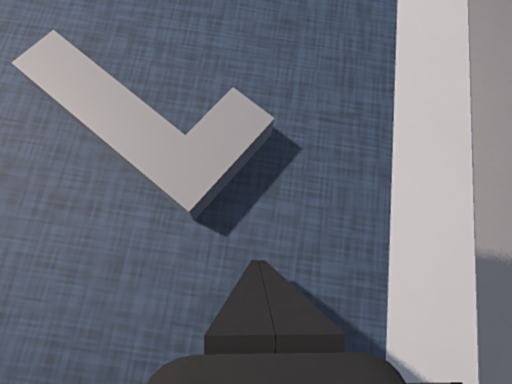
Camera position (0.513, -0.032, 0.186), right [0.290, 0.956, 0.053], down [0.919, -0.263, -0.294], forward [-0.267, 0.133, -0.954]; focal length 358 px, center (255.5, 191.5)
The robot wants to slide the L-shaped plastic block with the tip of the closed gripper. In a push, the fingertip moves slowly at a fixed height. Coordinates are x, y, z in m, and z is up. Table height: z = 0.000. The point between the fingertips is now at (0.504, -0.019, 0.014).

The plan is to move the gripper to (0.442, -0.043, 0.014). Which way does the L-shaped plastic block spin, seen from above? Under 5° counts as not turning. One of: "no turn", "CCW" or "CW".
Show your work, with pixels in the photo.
The push goes from (257, 273) to (176, 167).
In the photo, it goes mostly up.
The center of mass is at (147, 126).
The push's line passes through the center of mass.
Pushing up, through the center of mass, slides it with almost no turn.
Answer: no turn
